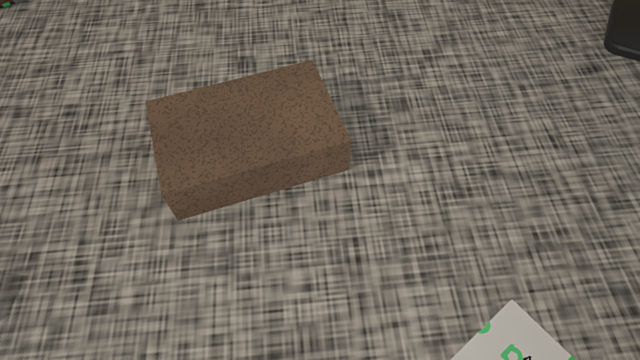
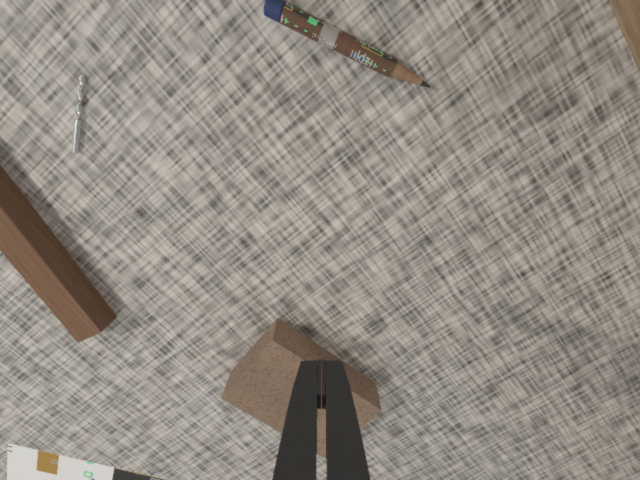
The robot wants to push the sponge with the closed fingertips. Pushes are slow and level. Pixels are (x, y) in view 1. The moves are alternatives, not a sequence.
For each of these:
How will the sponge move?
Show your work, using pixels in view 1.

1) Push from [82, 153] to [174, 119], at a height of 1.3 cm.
Center of mass: [248, 136]
Looking along the push, its line passes 3.7 cm left of the center of mass.
Pushing on the left turns it clockwise.
Answer: It slides, and turns clockwise by about 15° (seen from above).

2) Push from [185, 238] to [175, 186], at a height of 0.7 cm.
Center of mass: [248, 136]
Looking along the push, its line passes 5.0 cm left of the center of mass.
Pushing on the left turns it clockwise.
Answer: It slides, and turns clockwise by about 20° (seen from above).

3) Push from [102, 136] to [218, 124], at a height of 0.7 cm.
Center of mass: [248, 136]
Looking along the push, its line passes 1.9 cm left of the center of mass.
Pushing on the left turns it clockwise.
Answer: It slides, and turns clockwise by about 20° (seen from above).

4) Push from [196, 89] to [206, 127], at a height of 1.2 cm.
Center of mass: [248, 136]
Looking along the push, its line passes 2.3 cm right of the center of mass.
Pushing on the right turns it counterclockwise.
Answer: It slides, and turns counterclockwise by about 20° (seen from above).

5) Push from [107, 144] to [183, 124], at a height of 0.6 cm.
Center of mass: [248, 136]
Looking along the push, its line passes 3.1 cm left of the center of mass.
Pushing on the left turns it clockwise.
Answer: It slides, and turns clockwise by about 15° (seen from above).
